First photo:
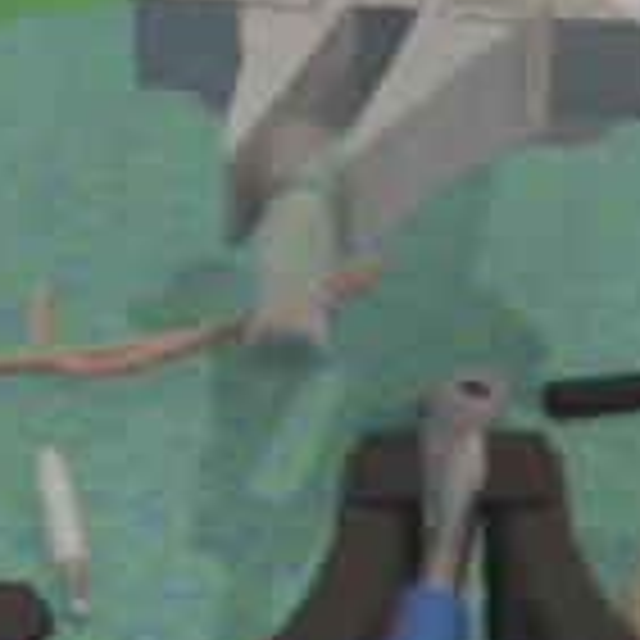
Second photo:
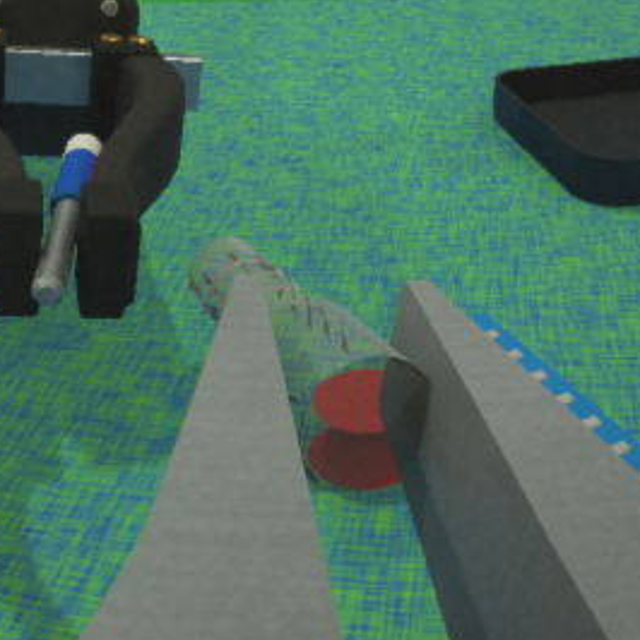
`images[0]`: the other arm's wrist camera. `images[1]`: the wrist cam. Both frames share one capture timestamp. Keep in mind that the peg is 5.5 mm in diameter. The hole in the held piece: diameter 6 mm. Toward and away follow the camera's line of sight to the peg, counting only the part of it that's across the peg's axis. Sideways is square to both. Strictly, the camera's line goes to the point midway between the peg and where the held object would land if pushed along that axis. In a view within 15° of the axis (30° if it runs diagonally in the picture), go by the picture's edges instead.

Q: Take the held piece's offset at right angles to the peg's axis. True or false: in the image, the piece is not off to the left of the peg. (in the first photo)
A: False
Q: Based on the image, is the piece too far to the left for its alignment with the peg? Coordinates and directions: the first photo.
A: Yes
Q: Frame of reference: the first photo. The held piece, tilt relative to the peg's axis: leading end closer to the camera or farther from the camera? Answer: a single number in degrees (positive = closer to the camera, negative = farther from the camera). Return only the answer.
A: -7
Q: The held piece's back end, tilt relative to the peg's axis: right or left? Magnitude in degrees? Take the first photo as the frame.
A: 14° left
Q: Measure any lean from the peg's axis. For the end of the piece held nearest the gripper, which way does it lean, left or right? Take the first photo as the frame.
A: left
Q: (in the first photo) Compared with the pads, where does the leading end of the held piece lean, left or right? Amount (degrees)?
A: 11° right
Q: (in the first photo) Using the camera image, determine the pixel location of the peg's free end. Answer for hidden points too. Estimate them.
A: (474, 448)
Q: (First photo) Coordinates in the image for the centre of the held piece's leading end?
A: (283, 358)
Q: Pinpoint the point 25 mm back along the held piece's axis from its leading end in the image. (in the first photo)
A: (294, 254)
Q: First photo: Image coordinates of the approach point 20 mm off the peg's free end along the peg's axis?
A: (493, 376)
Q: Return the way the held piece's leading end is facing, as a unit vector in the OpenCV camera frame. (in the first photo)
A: [0.05, 0.48, -0.88]
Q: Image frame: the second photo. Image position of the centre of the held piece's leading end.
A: (223, 271)
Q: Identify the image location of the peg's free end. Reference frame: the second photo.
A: (47, 294)
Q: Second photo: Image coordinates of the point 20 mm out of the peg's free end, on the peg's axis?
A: (29, 363)
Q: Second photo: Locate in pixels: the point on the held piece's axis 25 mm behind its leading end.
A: (275, 328)
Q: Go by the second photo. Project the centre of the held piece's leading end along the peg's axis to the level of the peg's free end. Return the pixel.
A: (222, 260)
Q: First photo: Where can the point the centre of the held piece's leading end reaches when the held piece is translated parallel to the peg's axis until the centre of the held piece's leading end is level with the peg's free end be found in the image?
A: (275, 372)
